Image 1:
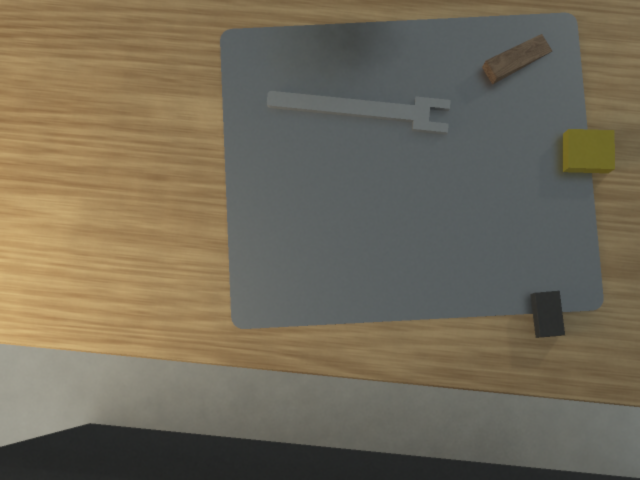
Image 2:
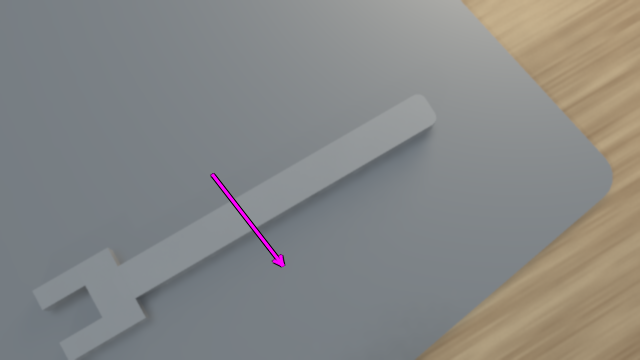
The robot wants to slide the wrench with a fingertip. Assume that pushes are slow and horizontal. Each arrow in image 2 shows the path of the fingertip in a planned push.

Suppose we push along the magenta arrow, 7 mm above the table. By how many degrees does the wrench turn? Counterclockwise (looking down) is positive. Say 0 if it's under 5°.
-26

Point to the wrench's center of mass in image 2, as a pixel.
[228, 225]
